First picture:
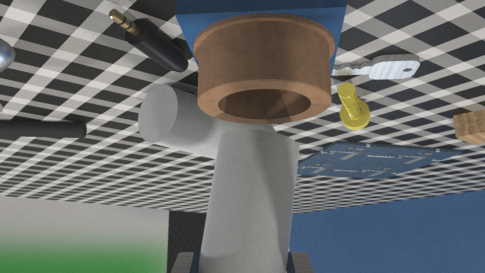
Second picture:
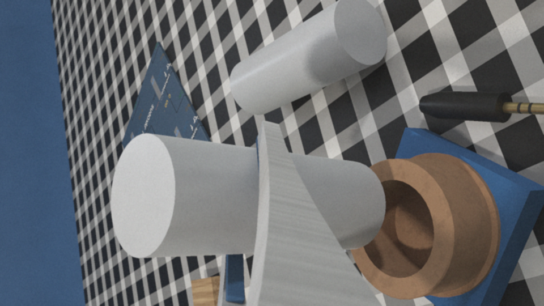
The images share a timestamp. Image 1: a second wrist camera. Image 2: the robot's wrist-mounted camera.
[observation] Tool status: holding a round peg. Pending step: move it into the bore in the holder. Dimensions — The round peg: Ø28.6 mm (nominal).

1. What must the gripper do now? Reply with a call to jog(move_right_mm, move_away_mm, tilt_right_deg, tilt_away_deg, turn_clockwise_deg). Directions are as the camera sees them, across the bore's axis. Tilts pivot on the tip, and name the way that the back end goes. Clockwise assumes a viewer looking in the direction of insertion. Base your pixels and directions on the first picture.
jog(1.9, -12.4, 8, 4, 0)
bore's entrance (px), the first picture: (264, 105)
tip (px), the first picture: (259, 143)
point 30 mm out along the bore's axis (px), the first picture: (265, 194)
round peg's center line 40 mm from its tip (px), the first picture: (243, 257)
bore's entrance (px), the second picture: (393, 228)
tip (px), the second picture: (348, 205)
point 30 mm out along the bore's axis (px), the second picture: (323, 236)
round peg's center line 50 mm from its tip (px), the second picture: (229, 199)
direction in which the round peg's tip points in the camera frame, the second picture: [0.73, 0.10, 0.68]
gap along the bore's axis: 10.0 mm
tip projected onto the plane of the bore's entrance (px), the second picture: (370, 203)
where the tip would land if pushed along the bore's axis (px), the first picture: (259, 116)
